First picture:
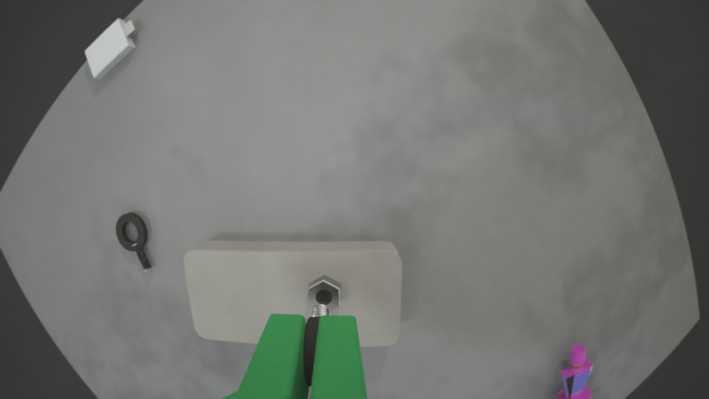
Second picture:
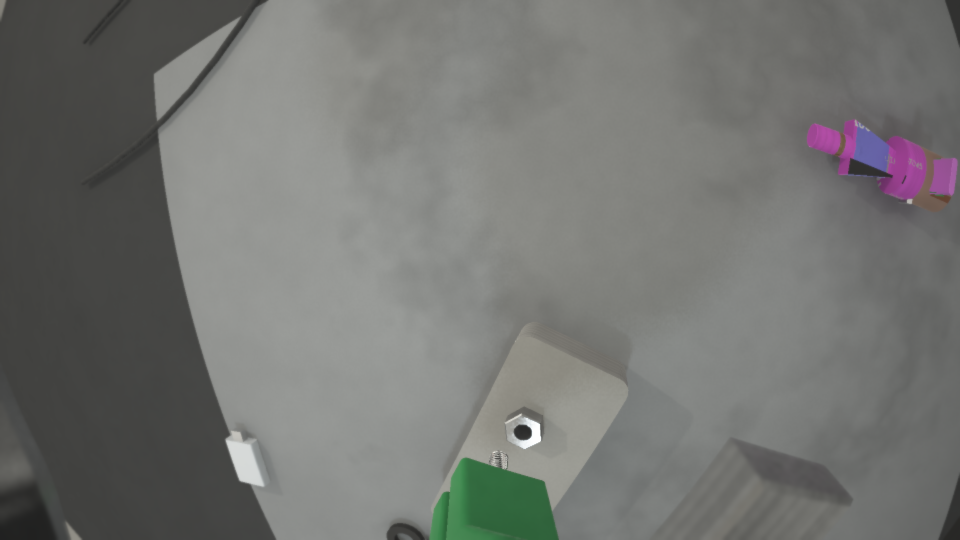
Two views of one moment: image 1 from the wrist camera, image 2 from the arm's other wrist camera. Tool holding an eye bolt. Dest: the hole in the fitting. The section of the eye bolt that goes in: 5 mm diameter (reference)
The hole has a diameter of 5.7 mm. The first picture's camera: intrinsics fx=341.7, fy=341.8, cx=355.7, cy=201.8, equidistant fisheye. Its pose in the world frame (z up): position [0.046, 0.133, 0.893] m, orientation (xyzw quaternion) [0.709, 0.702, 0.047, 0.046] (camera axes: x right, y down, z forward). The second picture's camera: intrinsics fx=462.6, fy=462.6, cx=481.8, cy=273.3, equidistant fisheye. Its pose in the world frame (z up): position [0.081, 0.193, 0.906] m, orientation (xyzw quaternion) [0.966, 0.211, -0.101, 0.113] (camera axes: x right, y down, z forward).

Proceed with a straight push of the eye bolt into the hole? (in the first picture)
Not yet. Swing the eye bolt's rear end 8° closer to the camera, pivoting on its tip. Move the eye bolt 4.1 mm farther from the camera. Then push it straight in.
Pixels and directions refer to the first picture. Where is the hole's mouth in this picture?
(323, 297)
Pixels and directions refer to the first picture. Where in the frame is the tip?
(321, 310)
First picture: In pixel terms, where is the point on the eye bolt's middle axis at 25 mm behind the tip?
(311, 371)
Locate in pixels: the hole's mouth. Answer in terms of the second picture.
(523, 432)
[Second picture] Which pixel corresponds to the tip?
(499, 457)
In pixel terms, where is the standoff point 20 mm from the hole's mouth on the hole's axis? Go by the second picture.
(510, 469)
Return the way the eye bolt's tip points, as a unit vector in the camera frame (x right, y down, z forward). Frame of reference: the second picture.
[0.12, -0.23, 0.97]
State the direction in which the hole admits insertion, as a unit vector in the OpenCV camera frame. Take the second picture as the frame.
[0.24, -0.18, 0.95]
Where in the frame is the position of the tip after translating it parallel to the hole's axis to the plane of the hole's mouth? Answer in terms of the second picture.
(512, 424)
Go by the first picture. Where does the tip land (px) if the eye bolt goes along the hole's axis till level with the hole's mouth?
(326, 286)
